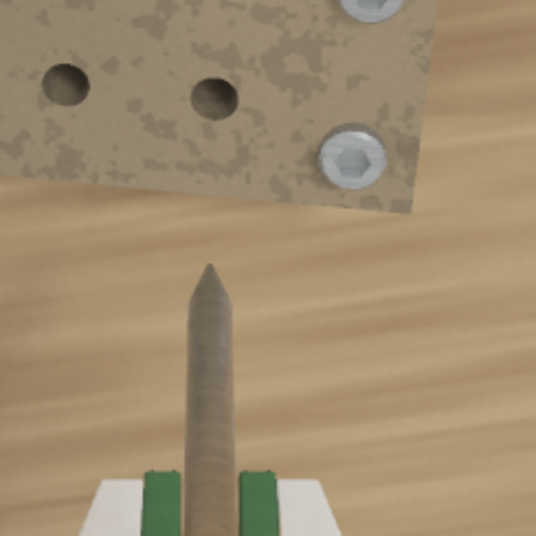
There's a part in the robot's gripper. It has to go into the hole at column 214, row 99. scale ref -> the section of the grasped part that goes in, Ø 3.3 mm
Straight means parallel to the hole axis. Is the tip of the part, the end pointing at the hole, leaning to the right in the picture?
No

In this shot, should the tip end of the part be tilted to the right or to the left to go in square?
It should be tilted to the right.

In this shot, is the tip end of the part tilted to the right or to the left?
It's tilted to the left.

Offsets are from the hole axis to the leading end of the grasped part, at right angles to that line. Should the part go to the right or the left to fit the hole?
It should go to the left.

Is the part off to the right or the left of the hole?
It's off to the right.

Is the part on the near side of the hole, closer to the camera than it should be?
No

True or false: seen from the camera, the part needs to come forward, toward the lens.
True
